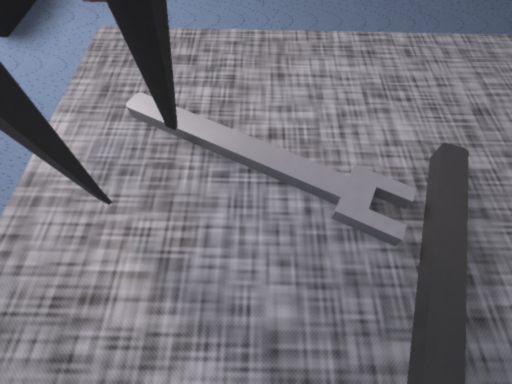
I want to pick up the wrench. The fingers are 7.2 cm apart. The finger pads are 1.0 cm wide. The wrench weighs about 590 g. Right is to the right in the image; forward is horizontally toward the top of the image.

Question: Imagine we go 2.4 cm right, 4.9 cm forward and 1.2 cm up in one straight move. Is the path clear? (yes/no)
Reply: yes
